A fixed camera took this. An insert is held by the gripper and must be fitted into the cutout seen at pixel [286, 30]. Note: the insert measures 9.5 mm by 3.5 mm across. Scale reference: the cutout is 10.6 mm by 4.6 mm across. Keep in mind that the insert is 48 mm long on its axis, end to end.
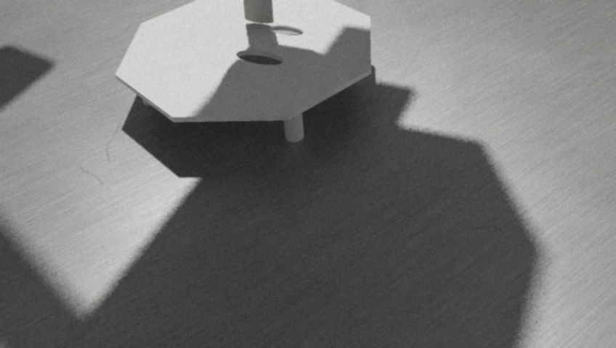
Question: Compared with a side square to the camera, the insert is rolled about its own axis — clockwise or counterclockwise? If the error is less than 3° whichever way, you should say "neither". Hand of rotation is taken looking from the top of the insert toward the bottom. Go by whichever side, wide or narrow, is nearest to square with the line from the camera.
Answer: clockwise
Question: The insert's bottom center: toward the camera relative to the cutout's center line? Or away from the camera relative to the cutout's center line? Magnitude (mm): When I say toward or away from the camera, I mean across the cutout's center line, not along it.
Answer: away, 4.9 mm
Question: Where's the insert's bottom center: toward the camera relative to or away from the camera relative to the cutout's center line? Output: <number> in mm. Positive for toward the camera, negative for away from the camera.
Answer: -4.9
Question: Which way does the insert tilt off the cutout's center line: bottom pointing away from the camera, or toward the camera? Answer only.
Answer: toward
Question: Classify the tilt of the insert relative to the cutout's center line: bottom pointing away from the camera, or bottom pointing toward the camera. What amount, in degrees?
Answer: toward, 4°
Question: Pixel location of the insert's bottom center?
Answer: [259, 20]
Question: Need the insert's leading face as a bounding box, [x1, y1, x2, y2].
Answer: [244, 17, 273, 23]
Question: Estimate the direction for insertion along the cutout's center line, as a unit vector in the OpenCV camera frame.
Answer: [0.06, 0.76, 0.65]
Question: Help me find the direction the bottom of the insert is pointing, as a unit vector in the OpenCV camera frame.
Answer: [0.03, 0.81, 0.59]
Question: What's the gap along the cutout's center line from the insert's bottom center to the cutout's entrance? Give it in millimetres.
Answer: 1.6 mm
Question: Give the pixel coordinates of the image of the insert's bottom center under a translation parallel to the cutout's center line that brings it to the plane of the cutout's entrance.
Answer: [259, 25]
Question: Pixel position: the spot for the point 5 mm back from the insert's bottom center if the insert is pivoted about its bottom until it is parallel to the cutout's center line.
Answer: [257, 4]
